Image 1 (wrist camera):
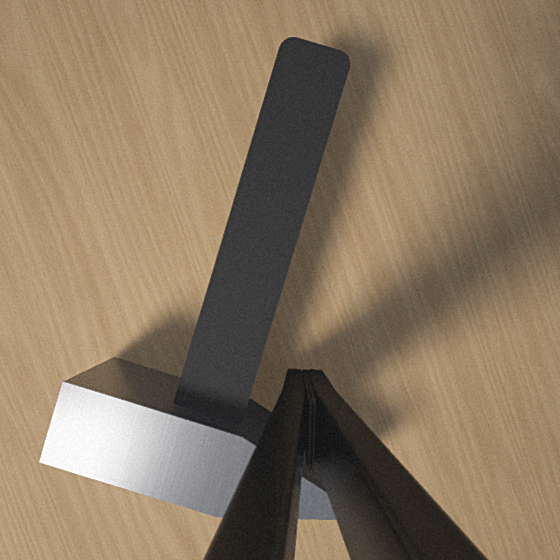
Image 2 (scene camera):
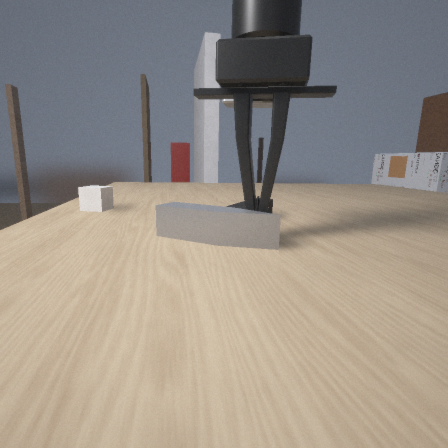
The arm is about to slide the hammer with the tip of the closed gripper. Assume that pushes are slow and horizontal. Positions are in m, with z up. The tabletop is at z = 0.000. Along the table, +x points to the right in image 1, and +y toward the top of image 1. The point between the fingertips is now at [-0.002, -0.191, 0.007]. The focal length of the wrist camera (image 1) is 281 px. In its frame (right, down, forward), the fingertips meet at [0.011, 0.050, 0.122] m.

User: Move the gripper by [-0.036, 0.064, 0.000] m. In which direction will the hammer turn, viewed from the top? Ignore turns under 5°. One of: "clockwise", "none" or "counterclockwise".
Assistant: counterclockwise

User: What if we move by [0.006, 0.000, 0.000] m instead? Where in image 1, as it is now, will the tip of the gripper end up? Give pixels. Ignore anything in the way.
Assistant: [318, 395]
